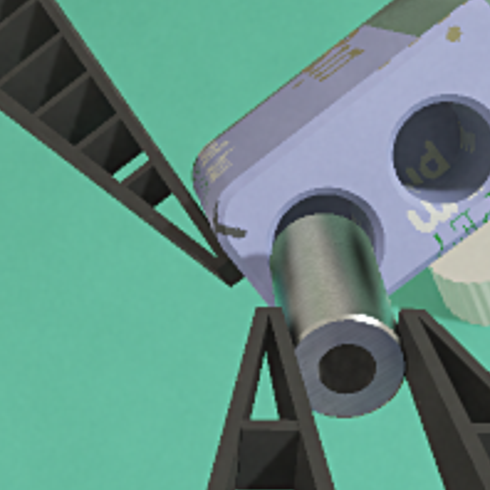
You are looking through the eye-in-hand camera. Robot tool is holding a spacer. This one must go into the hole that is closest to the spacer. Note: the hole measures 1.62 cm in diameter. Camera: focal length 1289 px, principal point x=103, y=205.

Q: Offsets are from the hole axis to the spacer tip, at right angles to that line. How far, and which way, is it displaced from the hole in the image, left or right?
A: 2.4 mm left

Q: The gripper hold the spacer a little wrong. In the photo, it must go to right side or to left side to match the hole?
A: Right side

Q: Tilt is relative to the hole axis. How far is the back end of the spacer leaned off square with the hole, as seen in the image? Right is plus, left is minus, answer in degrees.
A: -3°

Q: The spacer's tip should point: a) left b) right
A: a

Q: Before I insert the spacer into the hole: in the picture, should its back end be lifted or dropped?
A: Lifted

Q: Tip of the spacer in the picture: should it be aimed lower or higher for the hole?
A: lower

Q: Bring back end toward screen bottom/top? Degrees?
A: Toward screen top, 14°
